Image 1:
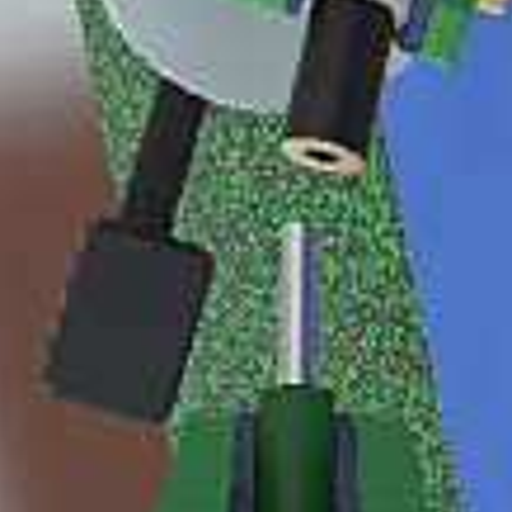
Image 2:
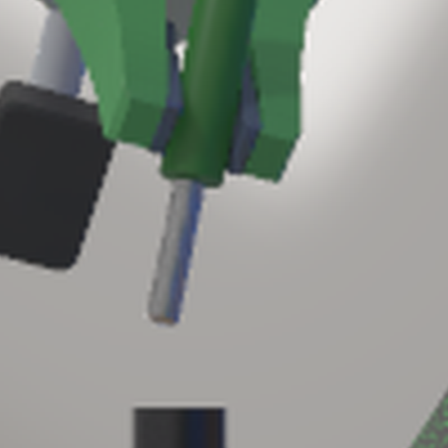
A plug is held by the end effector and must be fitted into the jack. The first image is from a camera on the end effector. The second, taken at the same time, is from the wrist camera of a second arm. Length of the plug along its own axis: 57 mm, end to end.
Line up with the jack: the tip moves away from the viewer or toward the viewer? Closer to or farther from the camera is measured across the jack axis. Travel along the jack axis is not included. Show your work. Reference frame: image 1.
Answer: Image 1: tip at (299, 221), jack at (322, 155)
Image 2: tip at (161, 323), jack at (179, 408)
Let g be the gap along the axis, d the offset away from image 1's camera, and s the offset to the right in image 1
s ≈ -0.9 mm
In image 1 it looks 7.5 mm out along the axis: 0.95 g + 0.3 d = 7.5
In image 2 it looks 9.8 mm out along the axis: 1.0 g + 0.01 d = 9.8
Solving: g = 9.9 mm, d = -6.2 mm
=> Away
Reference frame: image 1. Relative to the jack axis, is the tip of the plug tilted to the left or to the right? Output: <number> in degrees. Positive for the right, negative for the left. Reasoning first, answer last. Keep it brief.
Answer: Tip at (299, 221)
20 mm back along its center line: (296, 413)
If it were straight, that would be at (257, 407)
The difference has a component of 38.4 px to the right
At about 9.56 px/mm, that's 38.4 / 9.56 = 4.0 mm
Its back end leans asin(4.0 / 20) = 12° that way, so its tip points to the left
=> -12
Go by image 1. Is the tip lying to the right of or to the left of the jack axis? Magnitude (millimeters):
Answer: 0.9 mm left
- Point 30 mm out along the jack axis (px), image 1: (263, 419)
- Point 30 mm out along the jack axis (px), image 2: (179, 148)
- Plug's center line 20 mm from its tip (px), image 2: (193, 163)
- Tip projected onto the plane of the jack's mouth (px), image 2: (161, 408)
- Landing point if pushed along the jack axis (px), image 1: (318, 137)
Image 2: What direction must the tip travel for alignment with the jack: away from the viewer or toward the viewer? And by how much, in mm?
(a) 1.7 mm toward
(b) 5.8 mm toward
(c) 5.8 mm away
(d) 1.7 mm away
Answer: b
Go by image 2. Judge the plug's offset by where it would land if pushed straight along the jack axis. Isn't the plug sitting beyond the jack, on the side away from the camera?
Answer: Yes
